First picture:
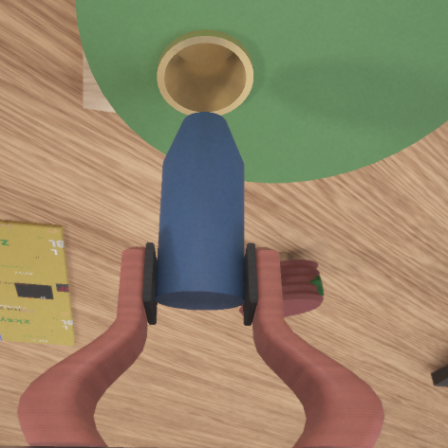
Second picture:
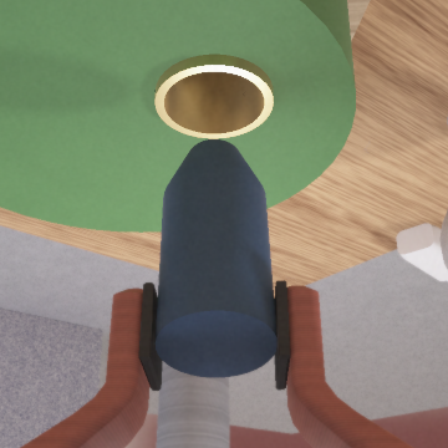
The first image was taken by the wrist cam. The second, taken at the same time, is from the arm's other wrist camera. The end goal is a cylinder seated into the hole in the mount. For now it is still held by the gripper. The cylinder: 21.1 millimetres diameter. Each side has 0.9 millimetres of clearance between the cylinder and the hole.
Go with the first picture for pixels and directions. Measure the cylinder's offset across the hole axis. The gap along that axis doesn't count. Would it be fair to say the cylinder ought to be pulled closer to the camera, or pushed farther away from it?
pulled

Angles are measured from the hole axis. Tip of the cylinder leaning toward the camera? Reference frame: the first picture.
Yes

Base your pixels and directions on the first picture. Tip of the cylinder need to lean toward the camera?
No

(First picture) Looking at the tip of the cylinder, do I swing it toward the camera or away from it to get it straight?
Away
